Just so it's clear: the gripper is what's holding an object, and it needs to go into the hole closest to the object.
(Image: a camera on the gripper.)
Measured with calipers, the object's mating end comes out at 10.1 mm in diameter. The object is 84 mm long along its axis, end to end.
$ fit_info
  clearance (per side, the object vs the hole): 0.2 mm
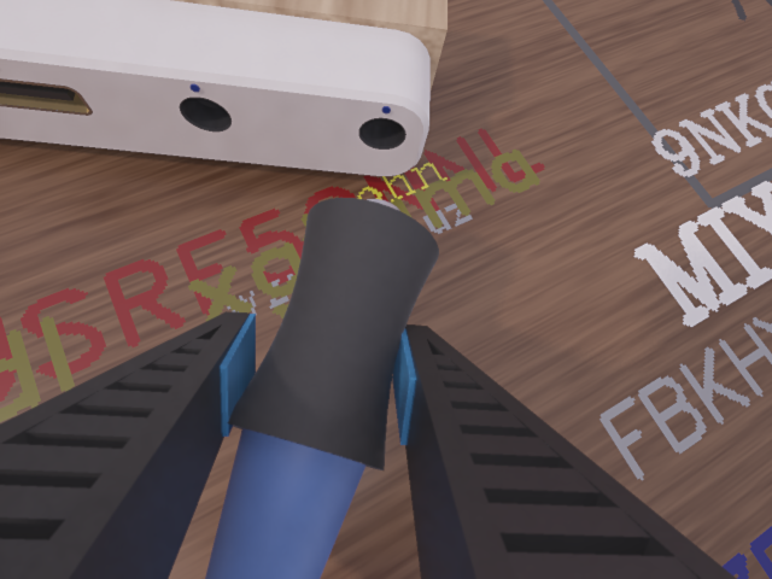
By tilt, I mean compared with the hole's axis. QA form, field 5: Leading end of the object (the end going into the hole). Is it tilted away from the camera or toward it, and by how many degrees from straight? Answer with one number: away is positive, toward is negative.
3°

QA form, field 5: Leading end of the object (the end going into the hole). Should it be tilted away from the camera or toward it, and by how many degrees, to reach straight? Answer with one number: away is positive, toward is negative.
-3°

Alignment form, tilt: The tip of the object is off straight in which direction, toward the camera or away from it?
The tip is off straight by 3° away from the camera.

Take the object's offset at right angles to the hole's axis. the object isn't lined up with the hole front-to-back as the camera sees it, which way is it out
forward, toward the camera

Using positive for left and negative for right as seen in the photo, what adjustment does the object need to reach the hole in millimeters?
+1 mm

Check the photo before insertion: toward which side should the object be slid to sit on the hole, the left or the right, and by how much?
The left, 1 mm

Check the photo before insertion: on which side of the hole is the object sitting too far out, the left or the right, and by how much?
The right, 1 mm

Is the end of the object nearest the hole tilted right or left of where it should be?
right

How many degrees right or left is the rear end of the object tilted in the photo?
13° left.
